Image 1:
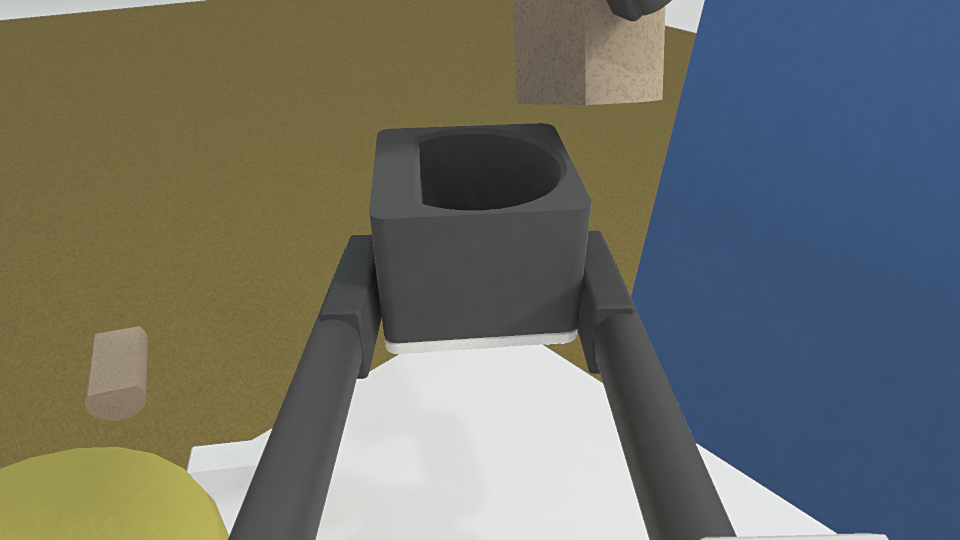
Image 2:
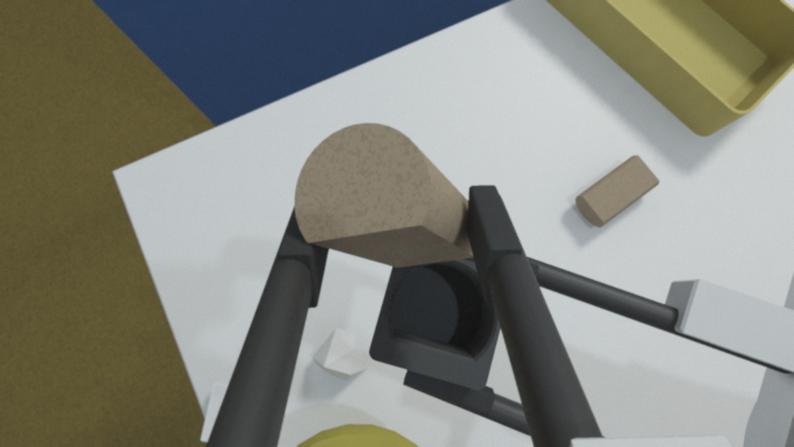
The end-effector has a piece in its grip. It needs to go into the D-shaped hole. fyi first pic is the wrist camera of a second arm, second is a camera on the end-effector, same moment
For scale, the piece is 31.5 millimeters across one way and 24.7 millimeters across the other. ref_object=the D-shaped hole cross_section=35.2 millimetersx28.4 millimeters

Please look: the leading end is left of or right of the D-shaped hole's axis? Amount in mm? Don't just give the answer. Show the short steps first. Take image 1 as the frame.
Leading end at x=584, y=102, D-shaped hole at x=473, y=164
Gap along the axis ≈ 8.3 mm
Pushed straight in, it lands at x=580, y=139
Its miss has a component of 105.5 px right
Scale that way ≈ 4.81 px/mm
Offset = 105.5 / 4.81 = 21.9 mm
Final answer: 21.9 mm right

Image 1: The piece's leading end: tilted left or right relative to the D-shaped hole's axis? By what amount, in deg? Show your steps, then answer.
Leading end at x=584, y=102
10 mm back along its center line: x=584, y=51
If it were straight, that would be at x=588, y=53
The difference has a component of 3.5 px left
At about 4.98 px/mm, that's 3.5 / 4.98 = 0.7 mm
Its back end leans asin(0.7 / 10) = 4° that way, so its leading end points right
Final answer: 4° right

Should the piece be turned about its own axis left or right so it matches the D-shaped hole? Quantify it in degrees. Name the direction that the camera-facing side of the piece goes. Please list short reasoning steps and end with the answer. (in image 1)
Across its leading end, its midline runs from x=533, y=105 to x=630, y=99
Matched to the D-shaped hole, that would run from x=525, y=104 to x=641, y=99
So it's rolled about 22° right
Final answer: 22° left

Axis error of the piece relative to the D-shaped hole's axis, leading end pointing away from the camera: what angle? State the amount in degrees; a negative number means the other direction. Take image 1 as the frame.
-18

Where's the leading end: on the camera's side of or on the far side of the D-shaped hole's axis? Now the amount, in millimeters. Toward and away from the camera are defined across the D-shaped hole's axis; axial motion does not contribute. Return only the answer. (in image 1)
14.2 mm to the far side

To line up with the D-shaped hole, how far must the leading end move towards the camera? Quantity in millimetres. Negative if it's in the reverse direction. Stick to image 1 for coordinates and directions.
14.2
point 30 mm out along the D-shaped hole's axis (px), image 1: x=472, y=5
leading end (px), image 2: x=432, y=234
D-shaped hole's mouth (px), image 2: x=441, y=315
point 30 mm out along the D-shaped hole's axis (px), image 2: x=448, y=323
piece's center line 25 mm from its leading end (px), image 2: x=408, y=220
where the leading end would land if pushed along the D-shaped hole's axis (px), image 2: x=430, y=236
